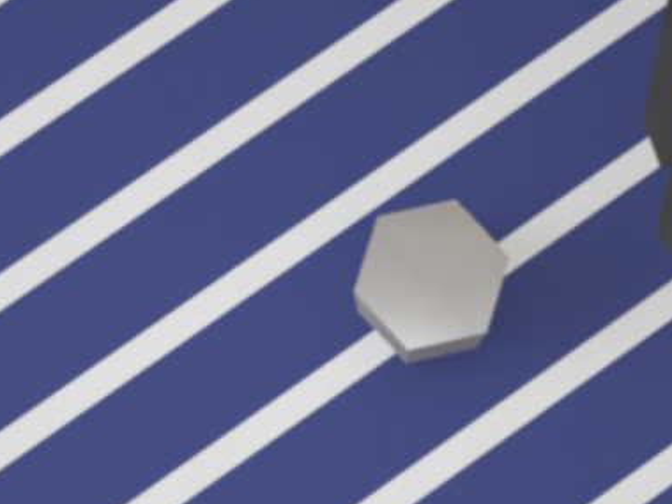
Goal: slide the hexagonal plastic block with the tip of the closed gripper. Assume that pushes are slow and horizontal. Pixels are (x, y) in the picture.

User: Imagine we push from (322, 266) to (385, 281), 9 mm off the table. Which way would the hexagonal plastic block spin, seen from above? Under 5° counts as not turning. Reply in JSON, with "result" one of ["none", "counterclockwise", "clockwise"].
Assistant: {"result": "none"}
